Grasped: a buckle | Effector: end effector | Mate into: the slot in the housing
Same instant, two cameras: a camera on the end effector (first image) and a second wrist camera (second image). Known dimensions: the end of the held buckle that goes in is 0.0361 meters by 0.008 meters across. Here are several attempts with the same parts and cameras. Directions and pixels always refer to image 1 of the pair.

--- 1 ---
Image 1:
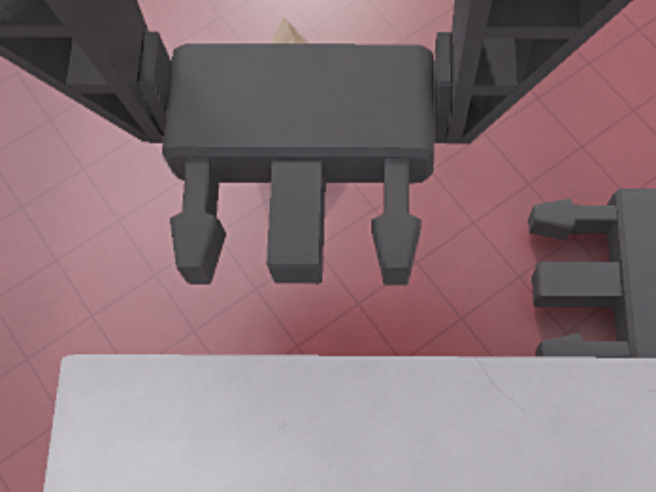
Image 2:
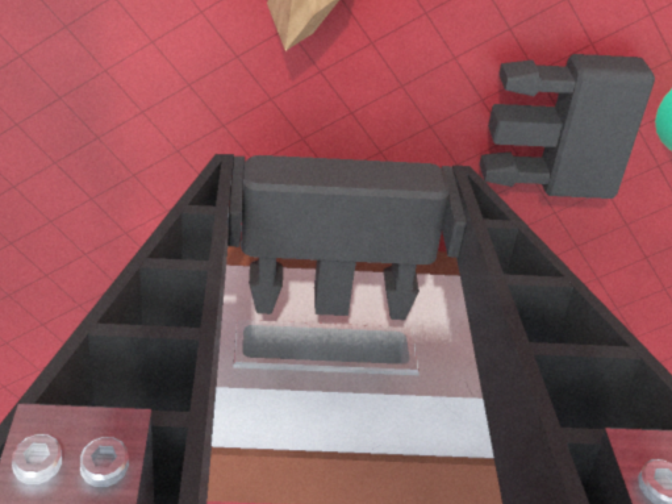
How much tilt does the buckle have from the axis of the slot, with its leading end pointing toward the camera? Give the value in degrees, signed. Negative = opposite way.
0
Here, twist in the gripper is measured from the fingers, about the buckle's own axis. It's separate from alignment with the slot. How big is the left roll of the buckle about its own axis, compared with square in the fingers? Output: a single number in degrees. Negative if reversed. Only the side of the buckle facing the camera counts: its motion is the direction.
0
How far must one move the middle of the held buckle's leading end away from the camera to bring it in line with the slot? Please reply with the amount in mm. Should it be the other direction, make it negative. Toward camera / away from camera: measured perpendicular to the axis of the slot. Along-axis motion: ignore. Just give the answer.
0
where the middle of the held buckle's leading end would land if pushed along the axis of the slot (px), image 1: (290, 366)
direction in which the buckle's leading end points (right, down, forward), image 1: [-0.01, 0.94, -0.33]

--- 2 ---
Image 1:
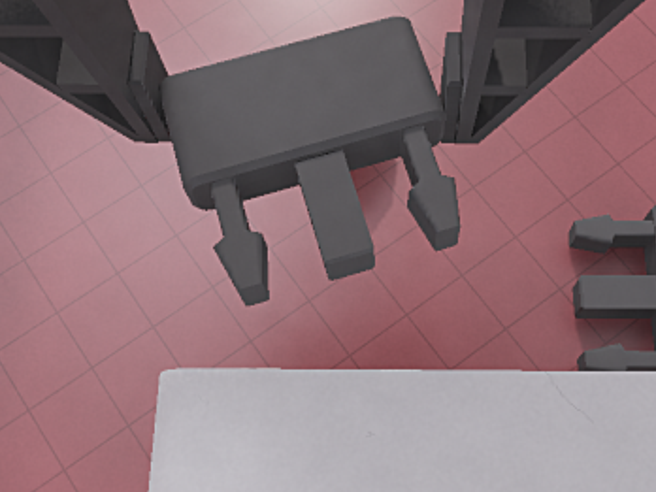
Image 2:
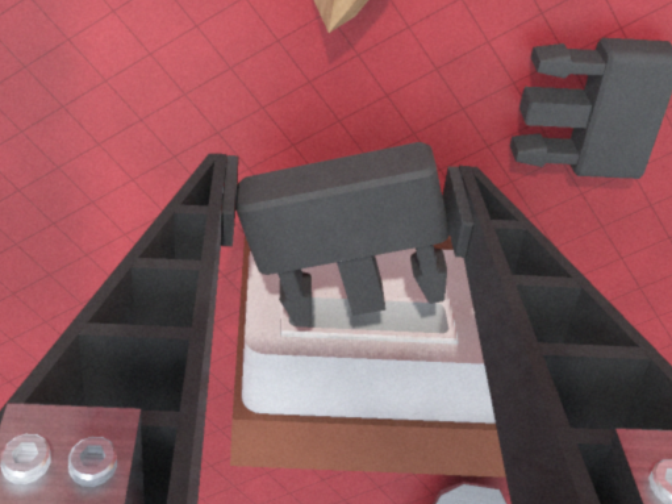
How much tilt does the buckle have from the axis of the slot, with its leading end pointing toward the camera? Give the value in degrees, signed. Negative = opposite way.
1
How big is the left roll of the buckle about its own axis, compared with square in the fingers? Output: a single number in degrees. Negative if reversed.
0
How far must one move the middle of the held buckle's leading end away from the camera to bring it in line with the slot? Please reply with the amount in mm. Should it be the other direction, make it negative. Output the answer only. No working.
9
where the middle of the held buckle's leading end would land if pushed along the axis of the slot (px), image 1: (349, 364)
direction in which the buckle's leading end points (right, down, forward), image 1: [0.30, 0.90, -0.33]

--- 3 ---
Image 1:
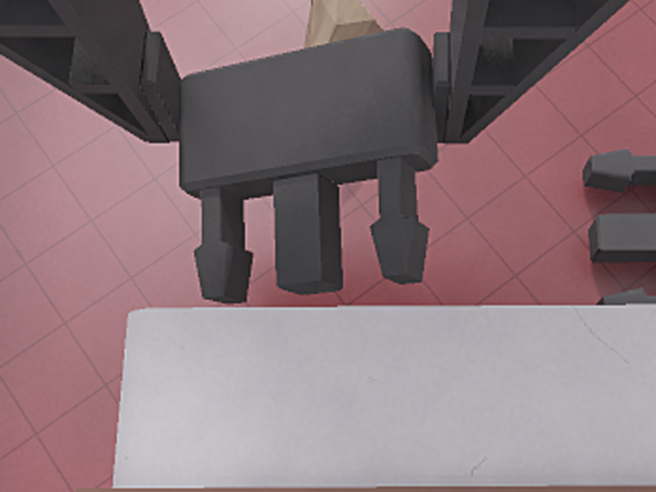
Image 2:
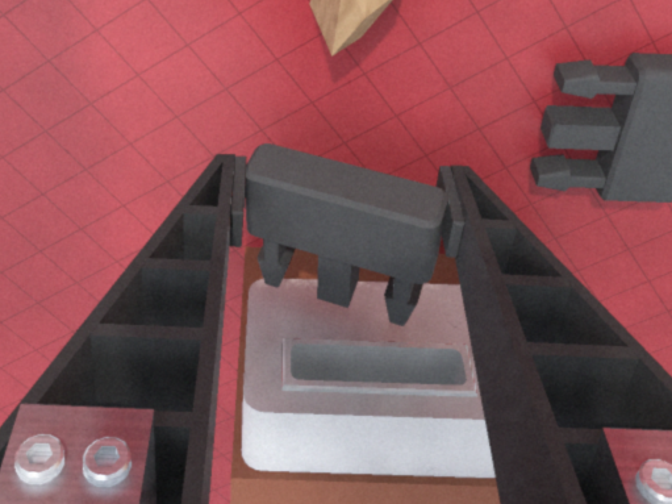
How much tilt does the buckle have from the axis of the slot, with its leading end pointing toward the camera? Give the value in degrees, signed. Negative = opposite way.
-6
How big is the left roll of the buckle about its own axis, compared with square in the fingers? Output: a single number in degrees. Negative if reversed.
20
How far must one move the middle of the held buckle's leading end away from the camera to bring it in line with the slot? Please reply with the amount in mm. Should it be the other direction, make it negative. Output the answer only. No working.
-14
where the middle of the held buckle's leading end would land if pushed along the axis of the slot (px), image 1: (309, 342)
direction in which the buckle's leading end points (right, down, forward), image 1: [0.05, 0.98, -0.19]

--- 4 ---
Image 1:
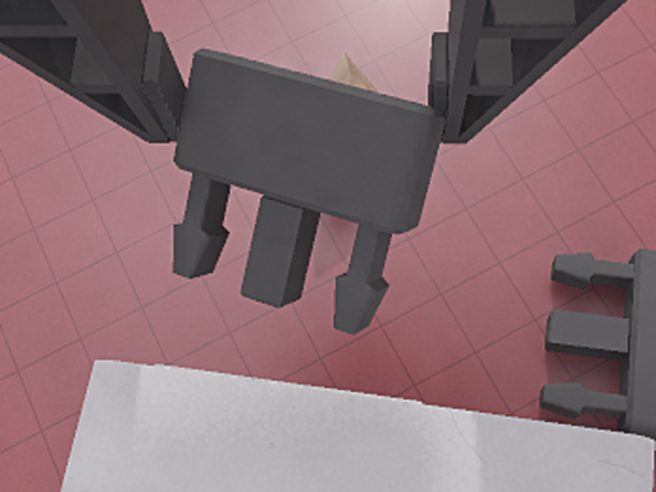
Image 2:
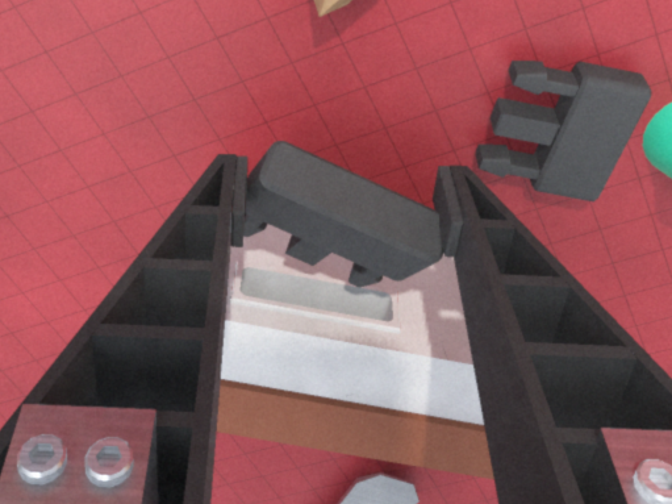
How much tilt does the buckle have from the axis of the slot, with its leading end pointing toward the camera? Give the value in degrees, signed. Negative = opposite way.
-31
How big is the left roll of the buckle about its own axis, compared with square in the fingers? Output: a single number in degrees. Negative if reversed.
18
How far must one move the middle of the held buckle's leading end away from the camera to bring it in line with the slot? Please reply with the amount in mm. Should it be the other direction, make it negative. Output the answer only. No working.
-2
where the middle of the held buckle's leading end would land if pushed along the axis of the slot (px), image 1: (253, 385)
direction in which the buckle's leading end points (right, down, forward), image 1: [-0.24, 0.95, 0.21]

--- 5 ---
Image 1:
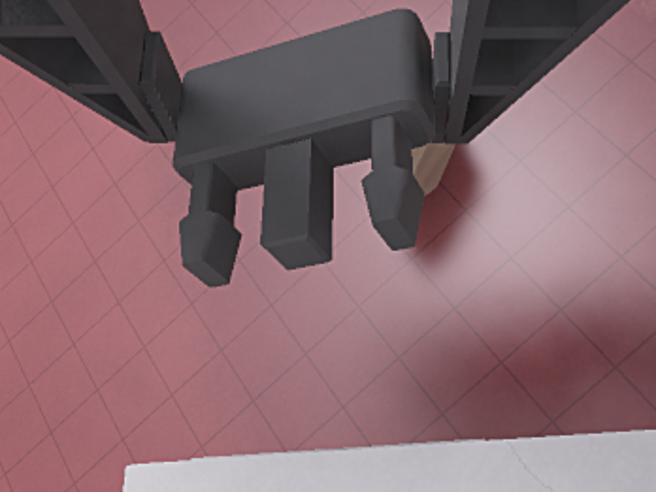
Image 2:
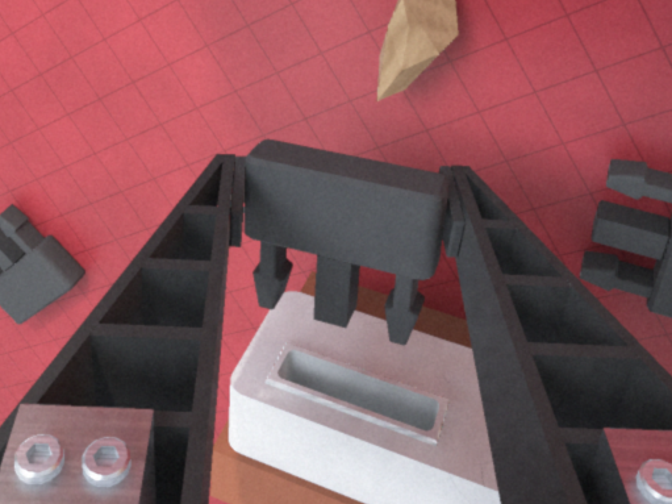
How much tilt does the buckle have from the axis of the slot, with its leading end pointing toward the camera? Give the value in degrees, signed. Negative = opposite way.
7
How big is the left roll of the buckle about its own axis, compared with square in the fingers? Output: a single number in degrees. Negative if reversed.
21
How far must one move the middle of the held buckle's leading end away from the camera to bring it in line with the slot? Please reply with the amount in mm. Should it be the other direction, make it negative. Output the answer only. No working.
3
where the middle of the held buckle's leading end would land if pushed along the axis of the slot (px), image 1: (287, 451)
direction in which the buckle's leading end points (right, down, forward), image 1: [0.01, 0.88, -0.48]

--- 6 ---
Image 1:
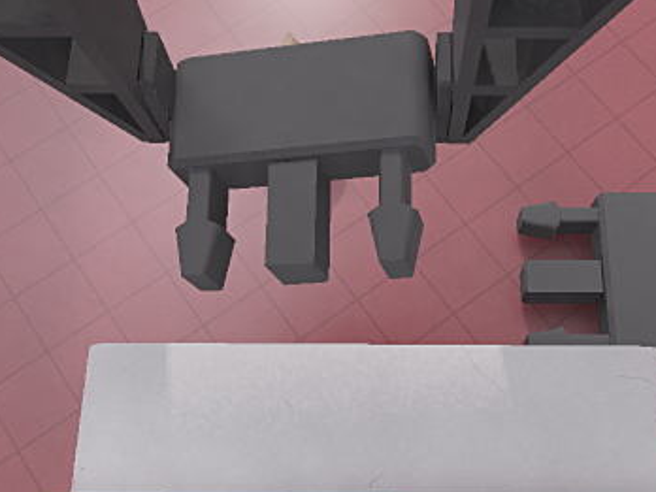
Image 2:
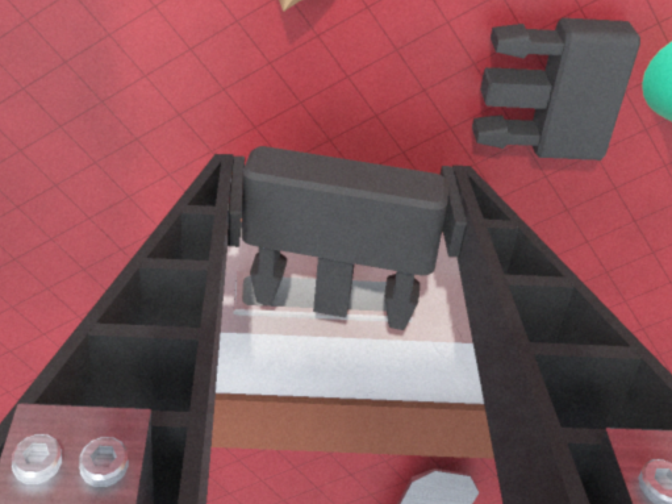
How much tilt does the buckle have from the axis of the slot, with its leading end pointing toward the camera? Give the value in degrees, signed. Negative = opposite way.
0
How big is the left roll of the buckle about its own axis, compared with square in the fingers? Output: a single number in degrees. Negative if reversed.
11
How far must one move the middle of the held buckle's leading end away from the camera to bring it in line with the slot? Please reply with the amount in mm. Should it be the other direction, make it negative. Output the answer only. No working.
11
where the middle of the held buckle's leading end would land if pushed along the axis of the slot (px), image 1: (294, 335)
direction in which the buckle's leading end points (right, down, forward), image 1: [0.00, 0.94, -0.33]
